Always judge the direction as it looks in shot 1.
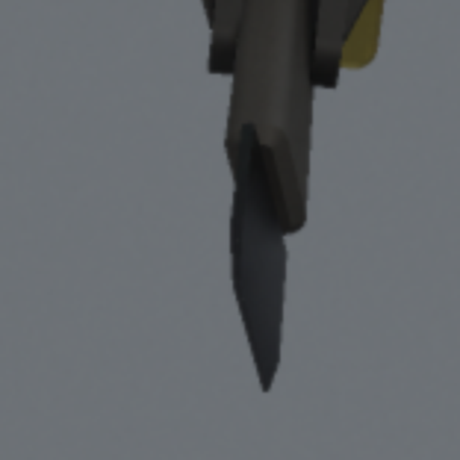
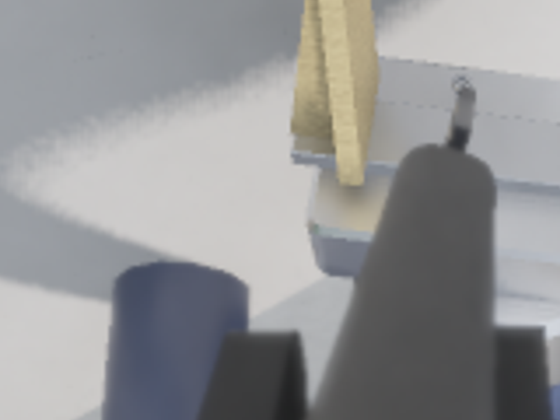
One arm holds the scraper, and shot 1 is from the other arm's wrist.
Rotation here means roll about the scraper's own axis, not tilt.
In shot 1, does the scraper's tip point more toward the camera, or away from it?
Toward
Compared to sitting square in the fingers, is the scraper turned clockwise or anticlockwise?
Anticlockwise
